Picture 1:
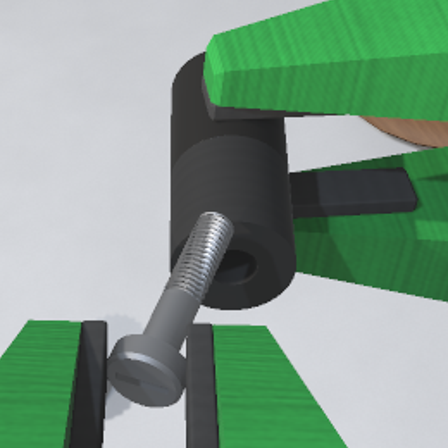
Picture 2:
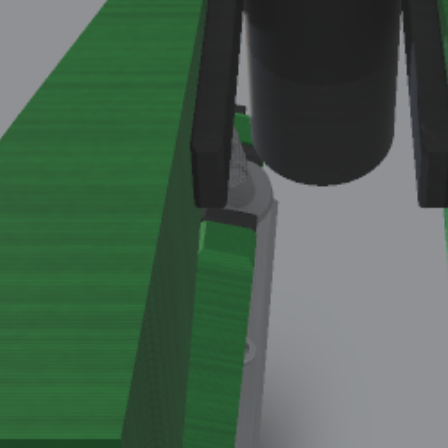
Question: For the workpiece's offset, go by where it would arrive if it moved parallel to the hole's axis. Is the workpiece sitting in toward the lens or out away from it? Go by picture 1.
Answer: in

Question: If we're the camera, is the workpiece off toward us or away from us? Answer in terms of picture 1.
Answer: toward us

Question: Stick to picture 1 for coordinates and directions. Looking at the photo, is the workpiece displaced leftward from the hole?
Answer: Yes

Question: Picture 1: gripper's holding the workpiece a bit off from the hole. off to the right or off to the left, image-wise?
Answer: to the left

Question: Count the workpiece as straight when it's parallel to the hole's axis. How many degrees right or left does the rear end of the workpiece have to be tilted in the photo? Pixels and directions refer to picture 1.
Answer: 20° right.

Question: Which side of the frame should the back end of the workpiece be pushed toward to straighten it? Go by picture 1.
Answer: Right
